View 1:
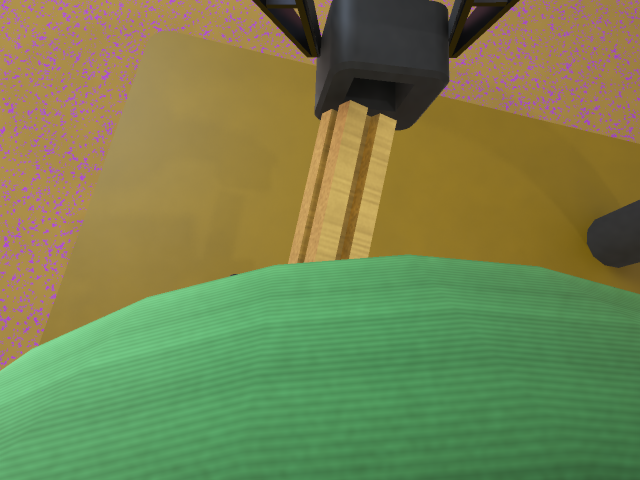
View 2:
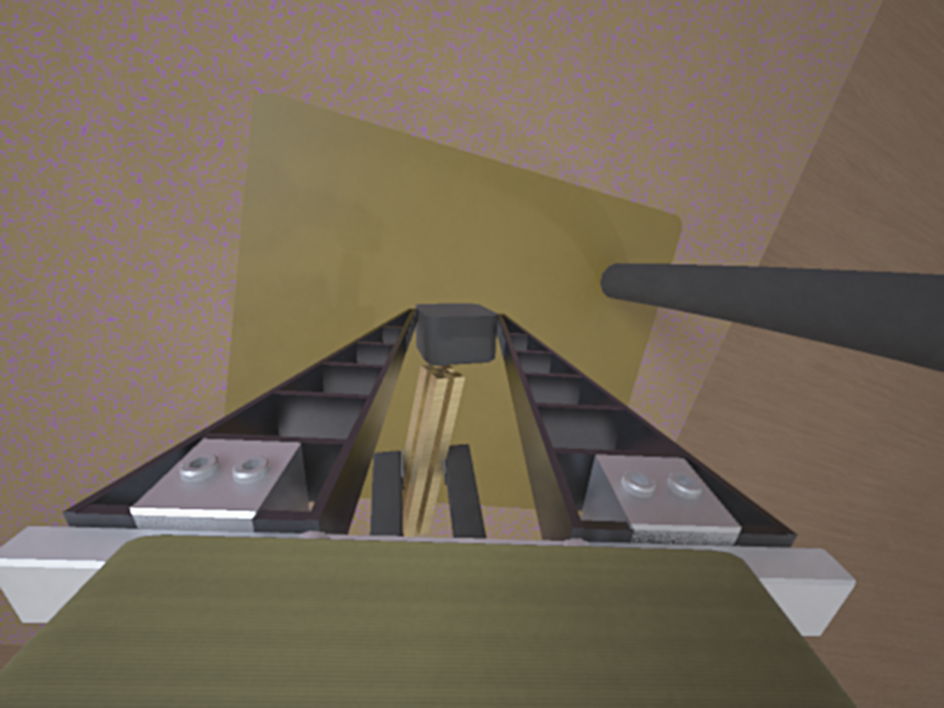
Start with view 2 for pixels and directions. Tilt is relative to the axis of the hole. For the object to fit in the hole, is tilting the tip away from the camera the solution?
Yes
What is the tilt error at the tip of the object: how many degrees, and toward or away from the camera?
4° toward the camera
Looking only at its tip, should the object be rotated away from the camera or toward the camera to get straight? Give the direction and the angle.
Away from the camera, 4°
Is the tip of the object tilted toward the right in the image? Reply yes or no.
yes
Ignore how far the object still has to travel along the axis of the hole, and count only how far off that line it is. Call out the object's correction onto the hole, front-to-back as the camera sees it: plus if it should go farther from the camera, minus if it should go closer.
+0.9 mm
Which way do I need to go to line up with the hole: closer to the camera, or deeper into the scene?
Deeper into the scene.
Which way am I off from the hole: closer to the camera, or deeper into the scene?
Closer to the camera.
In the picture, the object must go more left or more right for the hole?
More right
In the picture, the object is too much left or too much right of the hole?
Too much left
